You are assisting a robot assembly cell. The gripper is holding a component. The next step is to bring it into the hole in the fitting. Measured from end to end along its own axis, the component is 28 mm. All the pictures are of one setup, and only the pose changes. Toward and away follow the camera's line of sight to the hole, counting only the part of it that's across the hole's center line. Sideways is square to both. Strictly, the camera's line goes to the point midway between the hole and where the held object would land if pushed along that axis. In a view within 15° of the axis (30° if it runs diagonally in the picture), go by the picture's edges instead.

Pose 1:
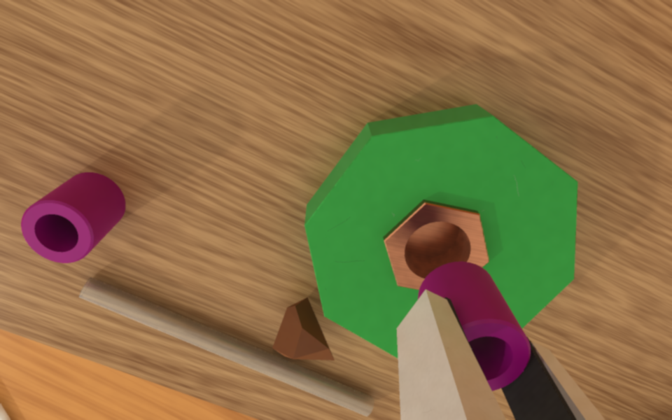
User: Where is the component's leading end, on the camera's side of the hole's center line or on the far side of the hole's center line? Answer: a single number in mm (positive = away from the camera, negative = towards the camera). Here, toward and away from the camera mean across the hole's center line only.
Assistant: 0.0

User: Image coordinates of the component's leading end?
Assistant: (456, 295)

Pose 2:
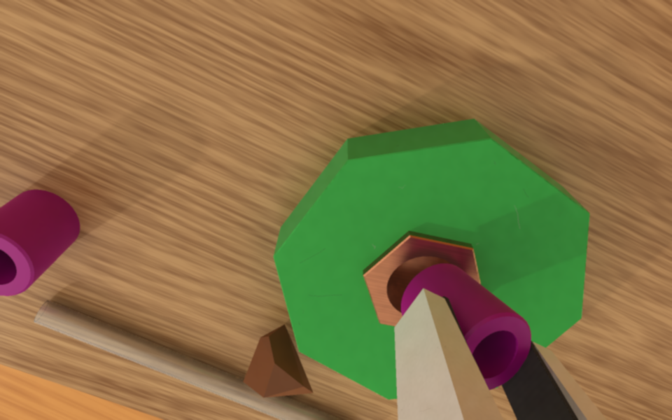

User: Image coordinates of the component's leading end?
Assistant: (435, 298)

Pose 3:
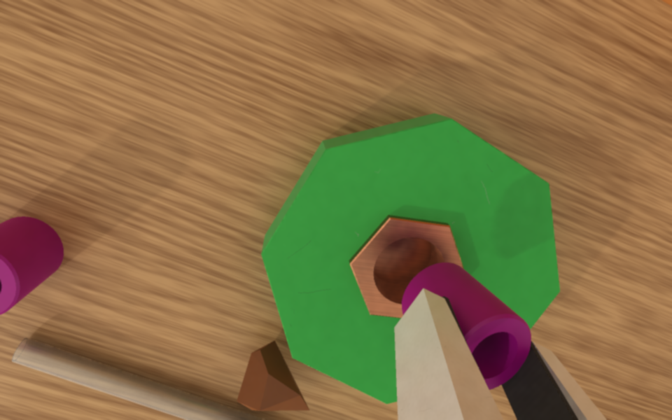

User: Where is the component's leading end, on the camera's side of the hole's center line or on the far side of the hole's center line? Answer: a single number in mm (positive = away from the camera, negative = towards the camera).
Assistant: 5.4

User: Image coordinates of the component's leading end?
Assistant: (436, 297)

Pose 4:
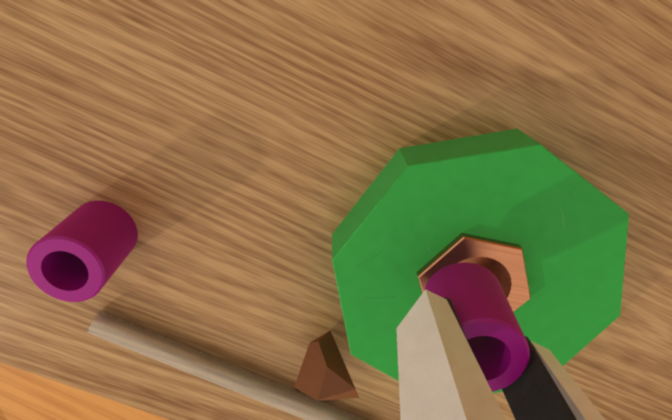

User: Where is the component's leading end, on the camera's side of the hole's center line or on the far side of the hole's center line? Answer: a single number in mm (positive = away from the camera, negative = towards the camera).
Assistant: -7.7

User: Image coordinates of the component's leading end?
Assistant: (462, 296)

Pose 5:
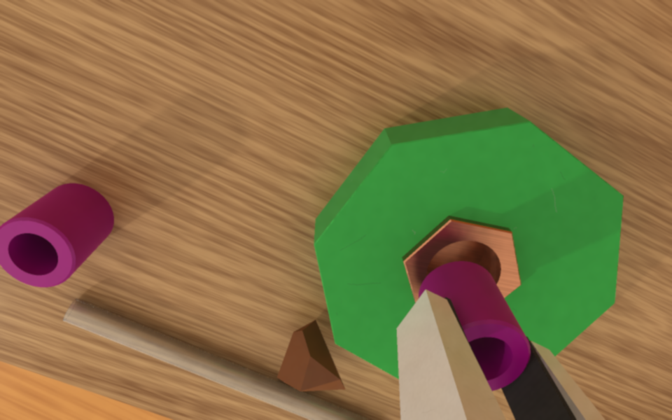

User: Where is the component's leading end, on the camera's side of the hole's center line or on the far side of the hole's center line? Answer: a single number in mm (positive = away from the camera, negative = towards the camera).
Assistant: 0.5

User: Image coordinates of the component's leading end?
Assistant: (457, 294)

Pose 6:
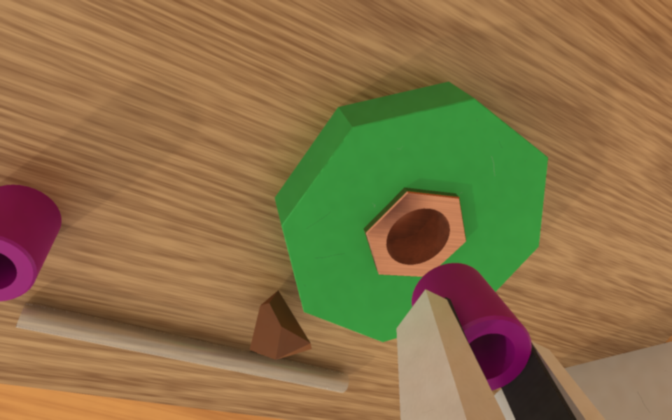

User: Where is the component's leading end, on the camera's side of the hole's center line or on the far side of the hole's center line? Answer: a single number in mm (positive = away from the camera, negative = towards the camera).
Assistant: 2.1

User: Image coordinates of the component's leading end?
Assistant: (449, 297)

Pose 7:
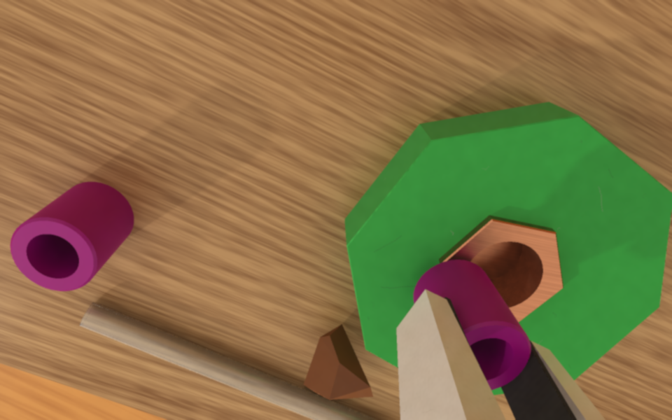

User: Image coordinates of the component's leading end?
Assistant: (451, 292)

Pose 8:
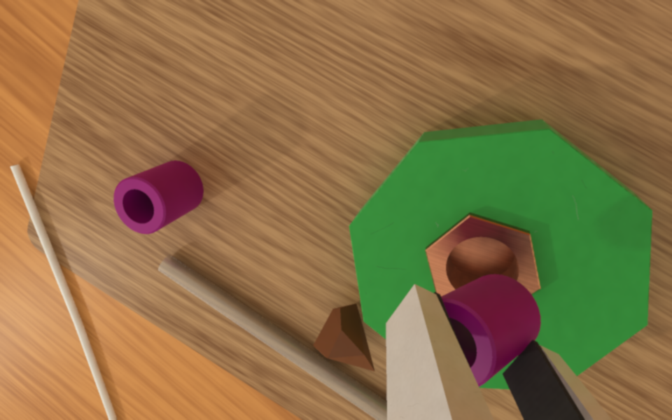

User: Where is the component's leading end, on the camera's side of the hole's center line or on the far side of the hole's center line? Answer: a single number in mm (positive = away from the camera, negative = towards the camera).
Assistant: 3.8

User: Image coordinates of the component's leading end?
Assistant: (500, 313)
